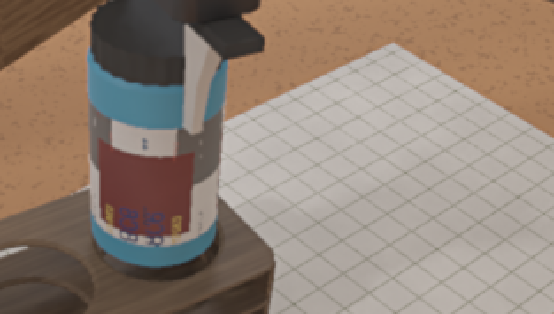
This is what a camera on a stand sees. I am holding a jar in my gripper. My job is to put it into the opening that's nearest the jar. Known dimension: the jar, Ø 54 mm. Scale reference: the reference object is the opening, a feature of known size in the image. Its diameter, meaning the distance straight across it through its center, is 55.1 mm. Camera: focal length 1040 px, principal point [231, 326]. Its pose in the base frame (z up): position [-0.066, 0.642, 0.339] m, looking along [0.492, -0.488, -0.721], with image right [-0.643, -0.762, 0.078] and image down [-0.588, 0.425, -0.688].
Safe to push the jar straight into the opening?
No. Tilt the jar's top 3° closer to the camera, pivoting on its lower end. Move the jar 2.1 mm right and 1.2 mm farther from the camera. Then slide it straight in.
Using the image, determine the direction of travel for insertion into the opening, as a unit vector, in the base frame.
[0.00, 0.00, -1.00]
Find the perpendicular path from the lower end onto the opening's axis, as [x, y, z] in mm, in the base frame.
[-0.4, -2.4, 0.0]
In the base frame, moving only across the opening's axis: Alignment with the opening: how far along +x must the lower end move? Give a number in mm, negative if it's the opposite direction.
-0.4
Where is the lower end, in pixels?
[153, 229]
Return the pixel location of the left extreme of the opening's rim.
[96, 233]
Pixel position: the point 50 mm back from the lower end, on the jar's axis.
[156, 132]
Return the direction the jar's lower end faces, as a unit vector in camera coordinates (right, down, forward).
[-0.07, 0.72, 0.69]
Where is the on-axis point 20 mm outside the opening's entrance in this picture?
[159, 201]
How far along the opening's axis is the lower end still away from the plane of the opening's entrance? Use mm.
4.9 mm
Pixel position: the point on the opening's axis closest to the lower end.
[158, 228]
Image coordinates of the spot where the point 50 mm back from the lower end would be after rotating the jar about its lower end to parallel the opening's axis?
[156, 135]
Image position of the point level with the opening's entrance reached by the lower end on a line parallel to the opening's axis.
[153, 238]
